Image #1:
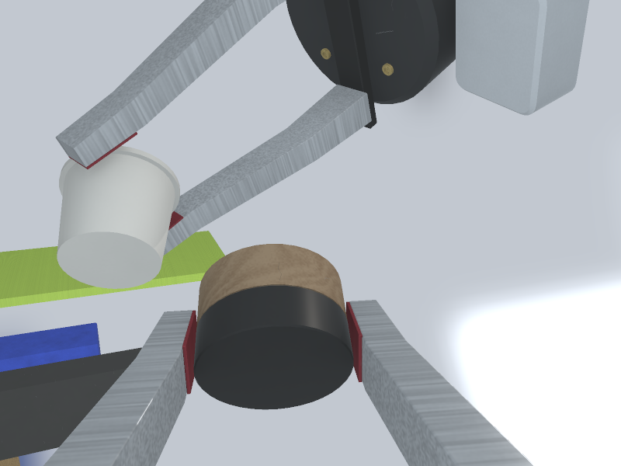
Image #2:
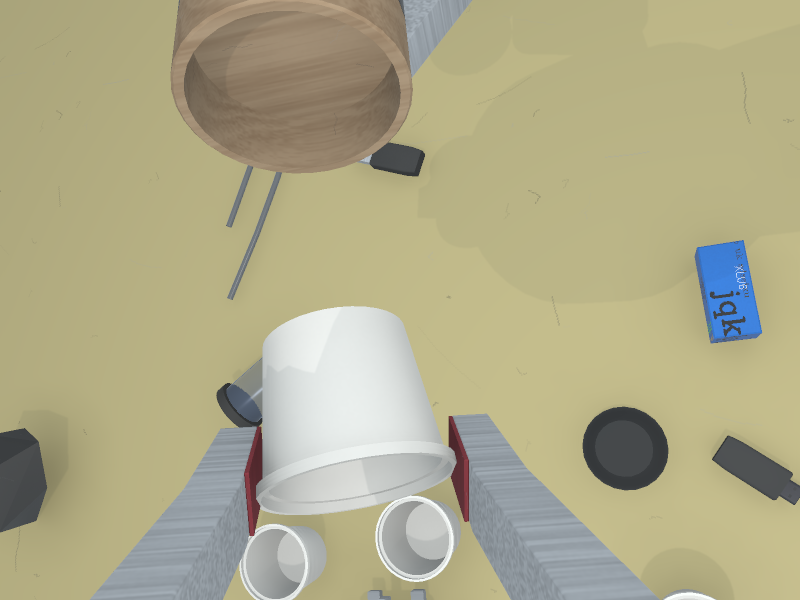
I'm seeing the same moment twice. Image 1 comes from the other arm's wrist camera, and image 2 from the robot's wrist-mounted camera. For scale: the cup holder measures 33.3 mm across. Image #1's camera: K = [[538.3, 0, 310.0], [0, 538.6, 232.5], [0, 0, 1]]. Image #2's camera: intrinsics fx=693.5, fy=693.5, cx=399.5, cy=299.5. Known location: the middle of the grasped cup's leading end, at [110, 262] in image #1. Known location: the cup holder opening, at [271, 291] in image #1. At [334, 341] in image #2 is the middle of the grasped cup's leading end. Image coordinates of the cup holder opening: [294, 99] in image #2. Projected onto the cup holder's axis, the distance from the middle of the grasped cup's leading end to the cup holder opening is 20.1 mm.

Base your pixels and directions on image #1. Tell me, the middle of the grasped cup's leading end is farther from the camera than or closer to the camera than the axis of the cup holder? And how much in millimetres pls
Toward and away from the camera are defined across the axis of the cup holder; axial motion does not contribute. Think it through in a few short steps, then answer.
Image #1: leading end at [110, 262], cup holder at [271, 291]
Image #2: leading end at [334, 341], cup holder at [294, 99]
Let g be the gap along the axis, d the offset away from image #1's camera, and s the offset to the right in image #1
s ≈ -44.2 mm
In image #1 it looks 11.1 mm out along the axis: 0.78 g - 0.61 d - 0.12 s = 11.1
In image #2 it looks 46.8 mm out along the axis: 0.72 g + 0.35 d - 0.6 s = 46.8
Solving: g = 20.2 mm, d = 16.4 mm
Answer: 16.4 mm farther
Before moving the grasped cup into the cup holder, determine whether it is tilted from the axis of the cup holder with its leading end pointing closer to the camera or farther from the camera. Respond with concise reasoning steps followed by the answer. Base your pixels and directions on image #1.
Leading end at [110, 262]
20 mm back along its center line: [118, 210]
If it were straight, that would be at [121, 215]
The difference has a component of 5.1 px closer to the camera
At about 2.28 px/mm, that's 5.1 / 2.28 = 2.2 mm
Its tail end leans asin(2.2 / 20) = 6° that way, so its leading end points farther from the camera
Answer: farther
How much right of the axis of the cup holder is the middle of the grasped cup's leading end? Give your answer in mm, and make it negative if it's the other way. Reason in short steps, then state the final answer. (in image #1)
Leading end at [110, 262], cup holder at [271, 291]
Gap along the axis ≈ 20.1 mm
Pushed straight in, it lands at [97, 318]
Its miss has a component of 170.3 px left
Scale that way ≈ 3.86 px/mm
Offset = 170.3 / 3.86 = 44.1 mm
Answer: -44.1
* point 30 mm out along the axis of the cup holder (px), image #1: [267, 213]
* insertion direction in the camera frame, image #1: [0.09, 0.71, -0.70]
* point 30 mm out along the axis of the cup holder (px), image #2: [294, 263]
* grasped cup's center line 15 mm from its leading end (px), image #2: [346, 410]
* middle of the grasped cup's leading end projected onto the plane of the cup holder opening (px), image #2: [332, 256]
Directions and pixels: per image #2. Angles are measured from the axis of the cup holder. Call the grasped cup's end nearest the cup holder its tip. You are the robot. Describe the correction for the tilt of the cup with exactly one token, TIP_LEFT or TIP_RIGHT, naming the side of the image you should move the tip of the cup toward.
TIP_RIGHT
